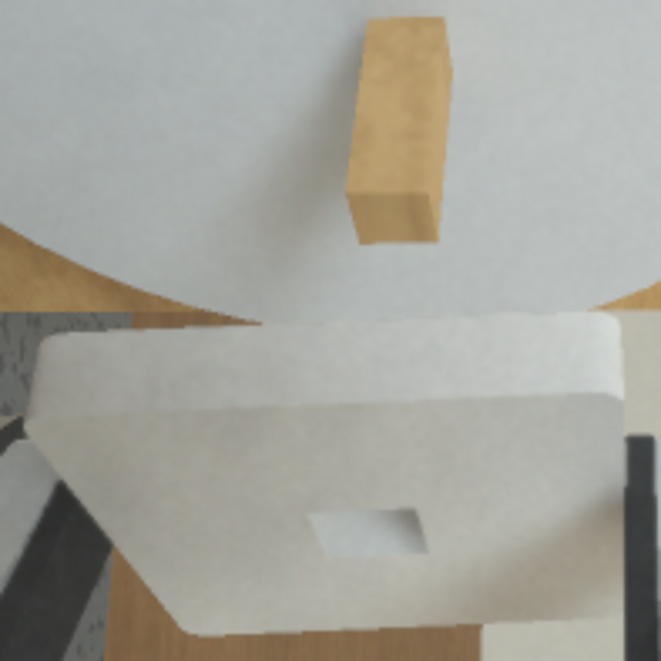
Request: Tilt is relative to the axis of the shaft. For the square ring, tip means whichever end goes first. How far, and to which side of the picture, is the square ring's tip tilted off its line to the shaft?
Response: 3° to the left

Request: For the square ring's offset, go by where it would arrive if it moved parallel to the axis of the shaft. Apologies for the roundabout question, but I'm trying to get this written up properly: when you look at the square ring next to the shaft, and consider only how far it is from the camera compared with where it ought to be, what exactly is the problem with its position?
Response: It's too close to the camera
